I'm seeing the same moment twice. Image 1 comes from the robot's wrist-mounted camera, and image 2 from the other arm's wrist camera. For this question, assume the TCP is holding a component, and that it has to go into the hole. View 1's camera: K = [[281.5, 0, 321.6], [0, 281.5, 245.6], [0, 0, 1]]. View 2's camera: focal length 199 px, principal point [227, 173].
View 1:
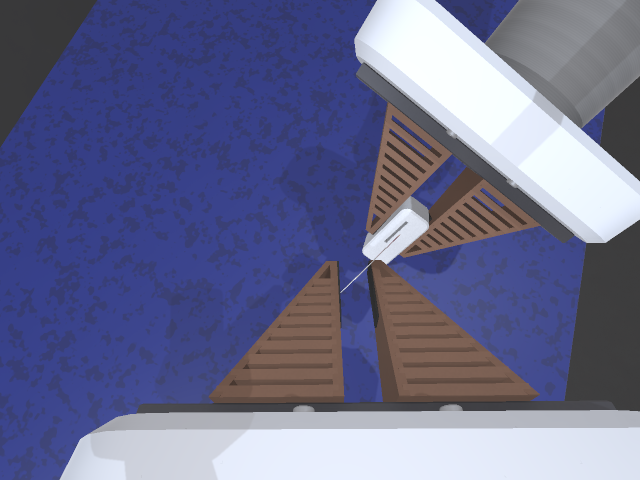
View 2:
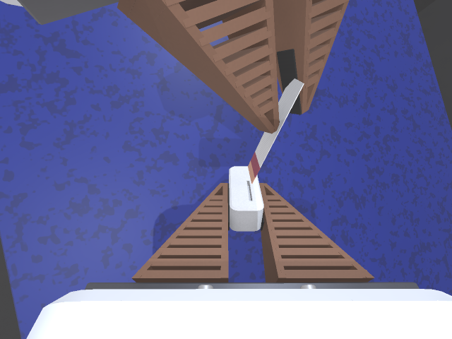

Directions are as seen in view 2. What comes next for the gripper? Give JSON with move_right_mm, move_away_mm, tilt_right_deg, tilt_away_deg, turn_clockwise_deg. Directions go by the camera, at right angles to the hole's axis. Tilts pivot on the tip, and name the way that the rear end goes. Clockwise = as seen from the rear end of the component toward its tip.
{"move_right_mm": 0.5, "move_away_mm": -3.5, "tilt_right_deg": -19, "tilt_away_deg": -4, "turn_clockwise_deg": 2}

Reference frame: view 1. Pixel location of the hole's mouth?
[395, 232]

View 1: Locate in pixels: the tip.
[389, 244]

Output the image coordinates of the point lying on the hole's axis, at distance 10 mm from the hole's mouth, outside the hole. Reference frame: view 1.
[394, 243]

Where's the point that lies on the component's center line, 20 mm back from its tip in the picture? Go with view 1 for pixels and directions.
[374, 259]

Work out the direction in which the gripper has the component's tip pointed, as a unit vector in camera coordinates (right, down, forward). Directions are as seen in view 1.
[0.54, -0.36, 0.76]

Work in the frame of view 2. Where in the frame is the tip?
[249, 174]

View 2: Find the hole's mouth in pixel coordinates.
[249, 189]

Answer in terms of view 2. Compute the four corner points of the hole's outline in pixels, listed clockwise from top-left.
[246, 180], [249, 180], [252, 200], [249, 200]

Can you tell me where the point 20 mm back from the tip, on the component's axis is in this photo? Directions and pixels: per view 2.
[266, 142]

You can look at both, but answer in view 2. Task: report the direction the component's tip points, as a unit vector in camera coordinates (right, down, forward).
[-0.33, 0.78, 0.53]

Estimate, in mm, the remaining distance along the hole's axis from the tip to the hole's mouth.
7.5 mm

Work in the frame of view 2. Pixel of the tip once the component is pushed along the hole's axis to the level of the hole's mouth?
[249, 185]

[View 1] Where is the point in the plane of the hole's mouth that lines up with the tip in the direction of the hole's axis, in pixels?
[391, 236]

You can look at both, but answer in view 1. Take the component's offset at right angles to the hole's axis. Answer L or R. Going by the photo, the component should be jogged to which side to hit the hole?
R
